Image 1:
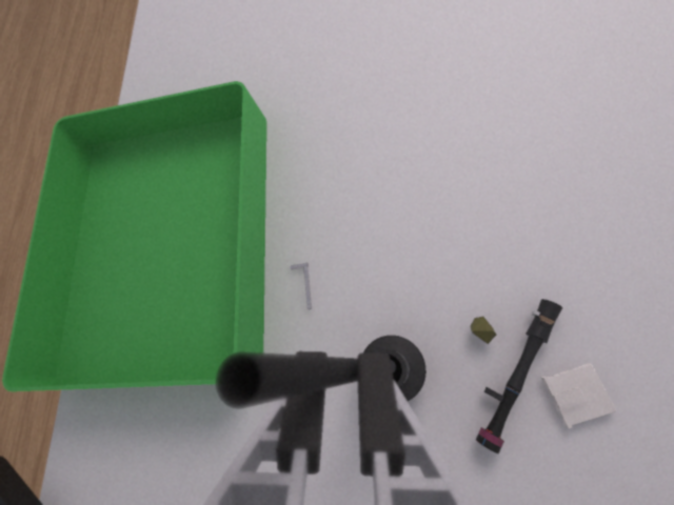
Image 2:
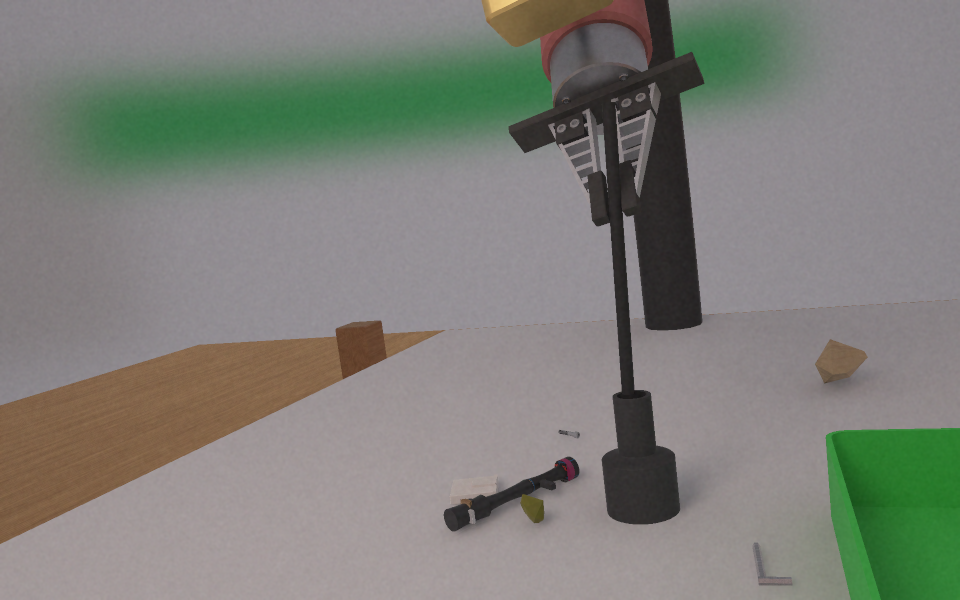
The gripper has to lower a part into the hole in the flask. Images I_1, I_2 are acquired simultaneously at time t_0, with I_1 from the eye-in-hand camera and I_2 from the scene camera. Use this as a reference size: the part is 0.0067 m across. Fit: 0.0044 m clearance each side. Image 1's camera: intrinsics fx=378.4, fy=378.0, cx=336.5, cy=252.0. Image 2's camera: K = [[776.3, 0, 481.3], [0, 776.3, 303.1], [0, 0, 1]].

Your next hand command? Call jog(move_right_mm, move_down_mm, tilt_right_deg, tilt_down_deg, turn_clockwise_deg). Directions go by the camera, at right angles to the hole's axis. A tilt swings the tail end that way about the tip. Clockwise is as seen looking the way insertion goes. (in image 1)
jog(-1.3, 1.4, 2, 0, 0)
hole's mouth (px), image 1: (386, 369)
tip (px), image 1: (388, 366)
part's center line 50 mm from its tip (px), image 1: (371, 368)
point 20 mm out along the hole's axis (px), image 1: (382, 370)
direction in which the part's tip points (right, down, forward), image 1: [0.25, 0.27, 0.93]
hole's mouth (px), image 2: (631, 394)
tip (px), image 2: (628, 393)
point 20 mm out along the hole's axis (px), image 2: (627, 358)
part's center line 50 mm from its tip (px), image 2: (621, 299)
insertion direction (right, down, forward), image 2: [0.12, 0.98, 0.13]
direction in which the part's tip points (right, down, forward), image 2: [0.09, 0.99, 0.14]
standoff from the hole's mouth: 0.0013 m
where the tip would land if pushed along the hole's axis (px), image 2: (628, 395)
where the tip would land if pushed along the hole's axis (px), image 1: (389, 366)

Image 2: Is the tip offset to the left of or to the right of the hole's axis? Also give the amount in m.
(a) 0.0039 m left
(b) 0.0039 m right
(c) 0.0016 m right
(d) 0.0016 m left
d

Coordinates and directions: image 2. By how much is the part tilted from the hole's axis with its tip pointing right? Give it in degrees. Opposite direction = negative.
-1.9

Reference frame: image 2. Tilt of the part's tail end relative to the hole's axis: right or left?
right

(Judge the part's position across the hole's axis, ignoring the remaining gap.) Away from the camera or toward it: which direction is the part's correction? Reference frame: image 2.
Away from the camera.

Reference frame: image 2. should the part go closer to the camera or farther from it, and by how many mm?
farther from the camera, 1.1 mm
